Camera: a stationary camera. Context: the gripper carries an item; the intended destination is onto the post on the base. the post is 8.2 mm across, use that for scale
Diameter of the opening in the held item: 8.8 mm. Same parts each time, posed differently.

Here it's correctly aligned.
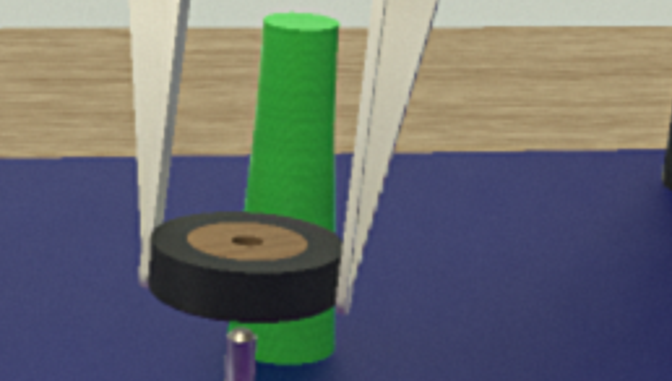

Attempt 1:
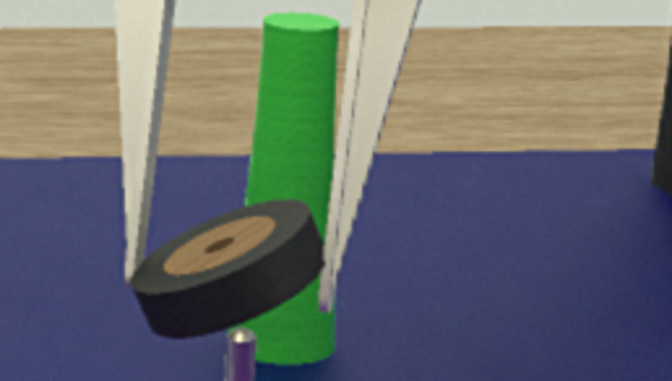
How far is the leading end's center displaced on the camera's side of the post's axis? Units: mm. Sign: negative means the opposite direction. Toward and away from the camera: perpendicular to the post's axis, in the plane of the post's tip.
-0.2
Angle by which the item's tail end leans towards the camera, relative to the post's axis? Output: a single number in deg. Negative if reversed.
1
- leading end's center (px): (239, 291)

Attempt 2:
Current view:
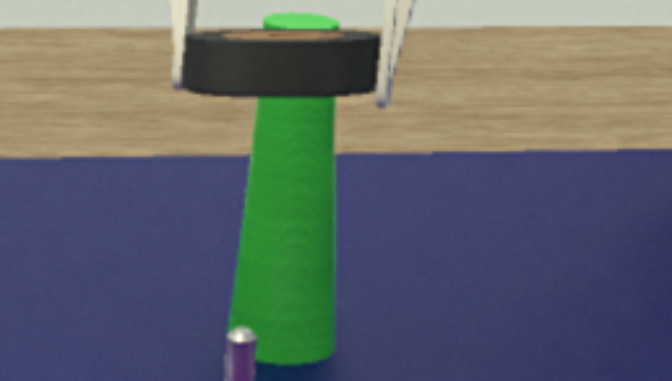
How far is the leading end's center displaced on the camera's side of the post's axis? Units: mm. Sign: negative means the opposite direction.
-3.7
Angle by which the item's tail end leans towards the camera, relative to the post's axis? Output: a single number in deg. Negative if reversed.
-9
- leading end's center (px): (283, 89)

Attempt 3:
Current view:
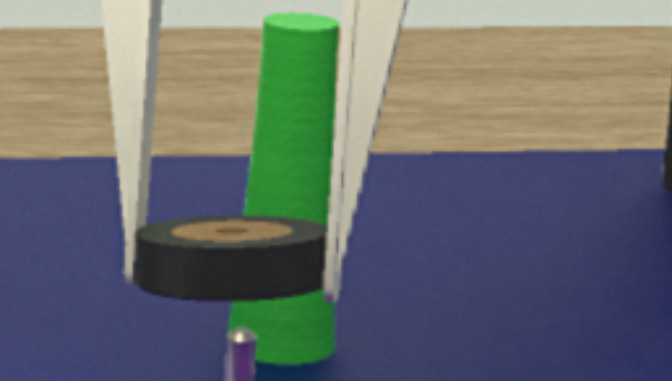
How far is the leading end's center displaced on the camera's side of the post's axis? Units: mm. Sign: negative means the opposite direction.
3.6
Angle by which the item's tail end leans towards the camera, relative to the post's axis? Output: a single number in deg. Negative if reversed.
-8
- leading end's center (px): (232, 283)

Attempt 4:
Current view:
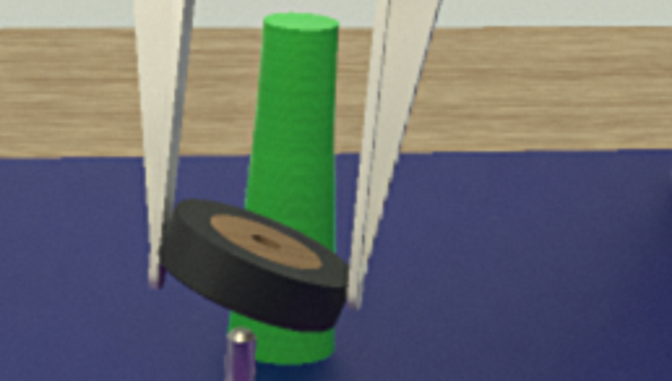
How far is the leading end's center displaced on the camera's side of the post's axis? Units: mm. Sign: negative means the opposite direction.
-1.2
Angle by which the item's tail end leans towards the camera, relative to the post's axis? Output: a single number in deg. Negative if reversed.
-3
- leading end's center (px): (245, 289)

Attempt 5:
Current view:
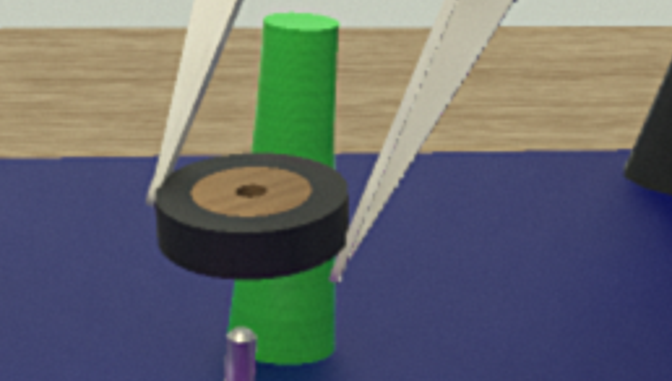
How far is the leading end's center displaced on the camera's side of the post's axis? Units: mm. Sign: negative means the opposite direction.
-9.3
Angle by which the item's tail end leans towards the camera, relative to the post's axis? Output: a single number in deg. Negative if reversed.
7
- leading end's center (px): (253, 239)

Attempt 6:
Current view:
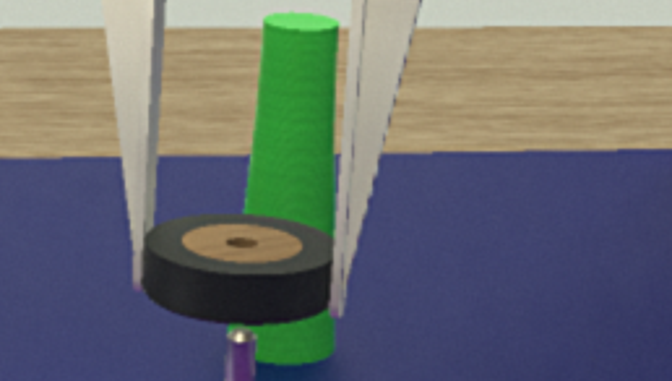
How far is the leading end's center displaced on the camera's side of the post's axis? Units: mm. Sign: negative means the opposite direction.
-0.2
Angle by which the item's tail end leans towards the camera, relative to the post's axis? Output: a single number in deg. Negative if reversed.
0
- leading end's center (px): (239, 293)
